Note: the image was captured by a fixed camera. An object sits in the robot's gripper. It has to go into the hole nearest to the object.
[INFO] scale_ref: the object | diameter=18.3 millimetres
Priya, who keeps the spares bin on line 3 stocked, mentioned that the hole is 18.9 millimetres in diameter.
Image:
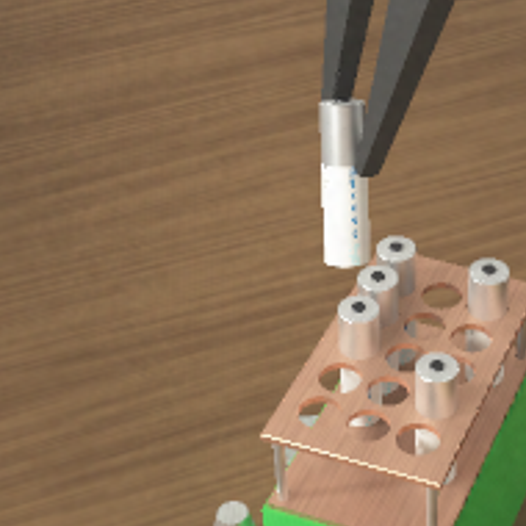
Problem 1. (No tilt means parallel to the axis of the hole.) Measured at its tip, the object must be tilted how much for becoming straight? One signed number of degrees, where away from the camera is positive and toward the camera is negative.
+24.7°

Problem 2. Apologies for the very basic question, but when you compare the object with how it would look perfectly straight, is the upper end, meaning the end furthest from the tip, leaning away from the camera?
Yes

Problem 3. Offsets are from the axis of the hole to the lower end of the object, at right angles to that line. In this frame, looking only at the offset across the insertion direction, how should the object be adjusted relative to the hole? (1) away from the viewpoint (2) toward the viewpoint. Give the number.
2

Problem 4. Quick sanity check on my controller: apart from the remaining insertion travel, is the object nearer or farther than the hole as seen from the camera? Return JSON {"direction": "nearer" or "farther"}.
{"direction": "farther"}

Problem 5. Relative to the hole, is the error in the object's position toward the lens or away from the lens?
Away from the lens

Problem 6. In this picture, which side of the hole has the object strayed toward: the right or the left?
It has strayed toward the right.
